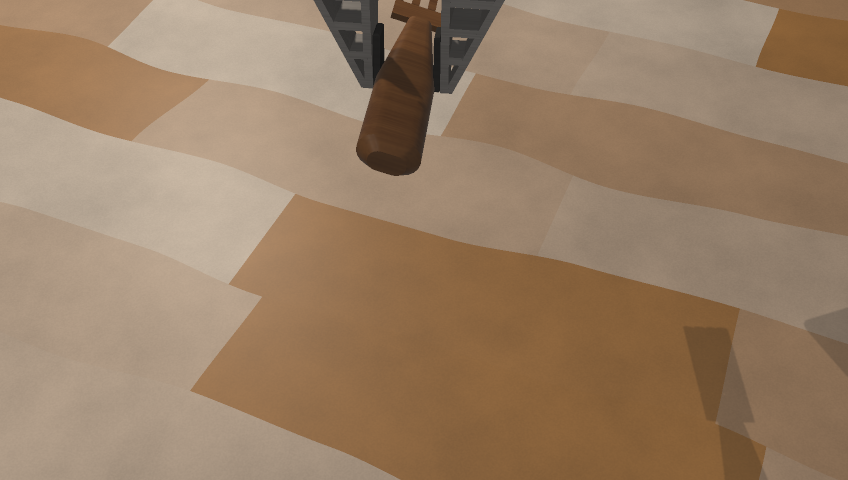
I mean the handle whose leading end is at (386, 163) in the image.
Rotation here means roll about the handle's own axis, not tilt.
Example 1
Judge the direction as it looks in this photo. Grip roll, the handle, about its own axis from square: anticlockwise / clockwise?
clockwise

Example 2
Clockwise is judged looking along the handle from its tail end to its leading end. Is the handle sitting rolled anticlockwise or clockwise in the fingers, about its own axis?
anticlockwise

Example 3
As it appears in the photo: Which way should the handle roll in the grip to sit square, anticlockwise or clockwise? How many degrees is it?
16° anticlockwise

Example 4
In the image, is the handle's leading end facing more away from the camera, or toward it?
toward
